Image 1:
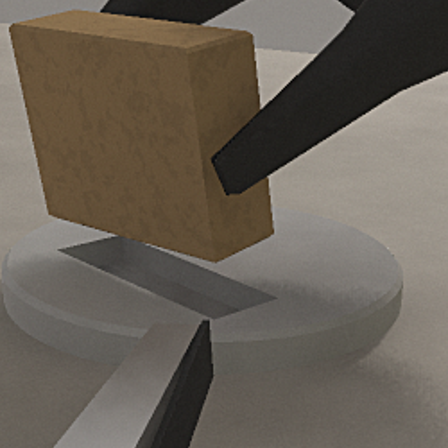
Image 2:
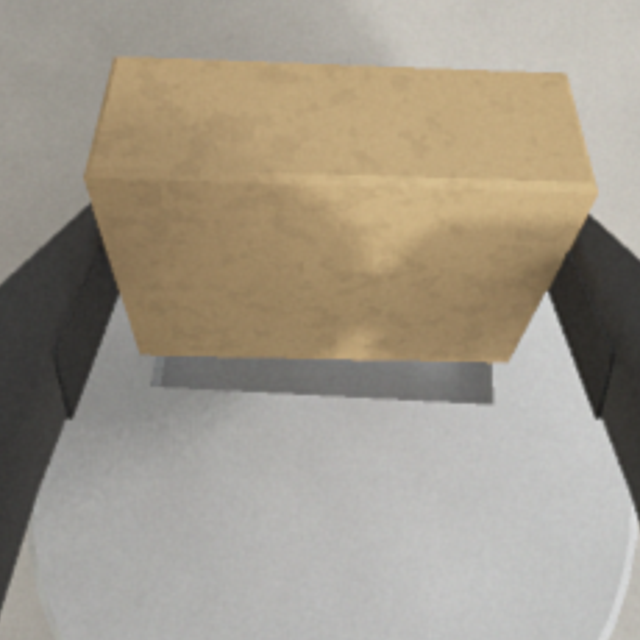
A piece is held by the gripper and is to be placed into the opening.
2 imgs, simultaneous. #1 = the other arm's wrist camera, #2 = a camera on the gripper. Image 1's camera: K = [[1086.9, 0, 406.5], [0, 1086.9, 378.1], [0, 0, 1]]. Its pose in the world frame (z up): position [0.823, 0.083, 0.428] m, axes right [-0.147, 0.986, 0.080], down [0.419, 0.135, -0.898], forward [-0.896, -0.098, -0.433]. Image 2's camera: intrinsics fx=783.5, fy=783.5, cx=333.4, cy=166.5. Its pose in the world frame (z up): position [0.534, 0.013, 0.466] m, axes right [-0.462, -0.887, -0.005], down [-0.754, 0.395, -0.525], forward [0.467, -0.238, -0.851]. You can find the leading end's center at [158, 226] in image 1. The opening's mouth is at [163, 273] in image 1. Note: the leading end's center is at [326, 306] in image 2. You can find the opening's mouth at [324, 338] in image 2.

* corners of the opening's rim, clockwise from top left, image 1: [56, 249], [122, 234], [278, 298], [213, 319]
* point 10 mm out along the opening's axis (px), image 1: [163, 235]
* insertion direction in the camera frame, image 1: [-0.08, 0.90, 0.43]
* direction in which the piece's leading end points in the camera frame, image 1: [0.04, 0.87, 0.49]
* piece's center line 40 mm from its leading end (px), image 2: [340, 155]
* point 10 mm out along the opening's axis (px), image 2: [323, 318]
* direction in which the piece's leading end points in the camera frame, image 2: [-0.05, 0.62, 0.78]
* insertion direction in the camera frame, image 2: [0.01, 0.52, 0.85]
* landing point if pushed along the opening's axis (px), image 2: [327, 331]
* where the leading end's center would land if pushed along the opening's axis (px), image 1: [159, 273]
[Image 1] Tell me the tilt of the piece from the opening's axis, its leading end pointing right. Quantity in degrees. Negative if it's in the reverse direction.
7
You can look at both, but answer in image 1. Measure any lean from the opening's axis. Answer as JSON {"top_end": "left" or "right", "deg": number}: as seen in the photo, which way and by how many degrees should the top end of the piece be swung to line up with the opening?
{"top_end": "right", "deg": 7}
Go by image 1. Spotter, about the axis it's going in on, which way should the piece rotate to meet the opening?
Clockwise
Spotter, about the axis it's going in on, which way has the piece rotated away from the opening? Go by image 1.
Counterclockwise
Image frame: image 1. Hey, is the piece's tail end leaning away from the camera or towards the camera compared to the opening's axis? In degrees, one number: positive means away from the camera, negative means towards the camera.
-2
